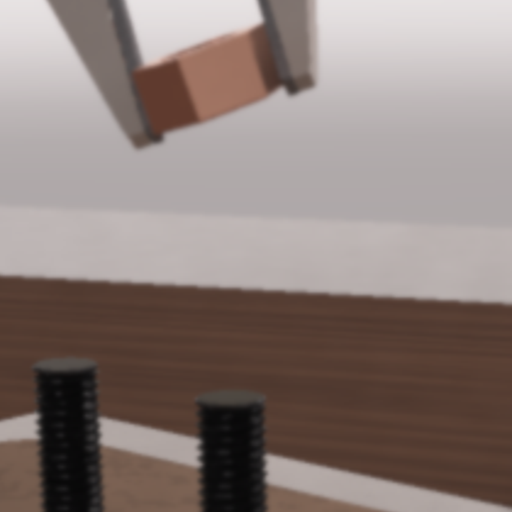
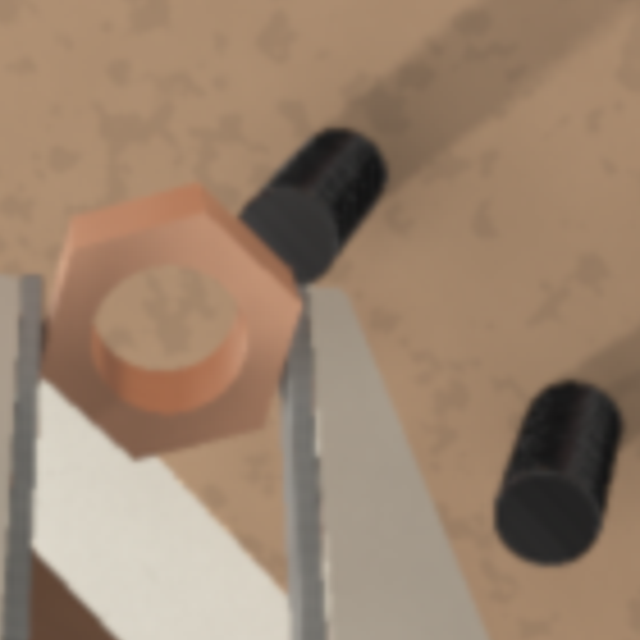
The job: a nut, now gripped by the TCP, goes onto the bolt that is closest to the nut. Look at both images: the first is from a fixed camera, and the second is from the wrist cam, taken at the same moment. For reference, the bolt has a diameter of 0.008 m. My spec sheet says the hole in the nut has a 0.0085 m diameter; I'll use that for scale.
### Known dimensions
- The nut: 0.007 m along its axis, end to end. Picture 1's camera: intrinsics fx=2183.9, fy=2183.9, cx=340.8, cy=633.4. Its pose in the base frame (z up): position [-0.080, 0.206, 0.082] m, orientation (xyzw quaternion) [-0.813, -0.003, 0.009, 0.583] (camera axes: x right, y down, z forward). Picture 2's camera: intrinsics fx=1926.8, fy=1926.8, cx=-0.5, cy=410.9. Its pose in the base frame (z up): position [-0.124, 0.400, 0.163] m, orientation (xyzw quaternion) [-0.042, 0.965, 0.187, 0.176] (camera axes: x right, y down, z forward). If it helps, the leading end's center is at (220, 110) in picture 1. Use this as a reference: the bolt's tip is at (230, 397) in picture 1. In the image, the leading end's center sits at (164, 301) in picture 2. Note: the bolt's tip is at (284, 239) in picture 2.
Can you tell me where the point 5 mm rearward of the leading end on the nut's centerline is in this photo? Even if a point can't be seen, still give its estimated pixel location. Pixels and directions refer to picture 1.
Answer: (203, 63)

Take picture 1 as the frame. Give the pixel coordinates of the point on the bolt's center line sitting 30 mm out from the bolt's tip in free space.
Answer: (222, 117)

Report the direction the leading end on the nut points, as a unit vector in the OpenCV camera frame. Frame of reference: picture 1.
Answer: [0.33, 0.89, 0.31]

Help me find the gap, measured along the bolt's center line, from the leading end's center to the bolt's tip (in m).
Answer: 0.0312 m

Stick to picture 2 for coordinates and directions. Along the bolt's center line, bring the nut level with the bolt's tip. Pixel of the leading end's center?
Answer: (286, 172)

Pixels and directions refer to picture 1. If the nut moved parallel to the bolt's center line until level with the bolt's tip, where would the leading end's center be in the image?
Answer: (229, 407)

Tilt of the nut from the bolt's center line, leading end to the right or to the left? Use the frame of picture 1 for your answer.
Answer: right

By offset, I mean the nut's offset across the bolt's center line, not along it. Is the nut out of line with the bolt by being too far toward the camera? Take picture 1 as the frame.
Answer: Yes
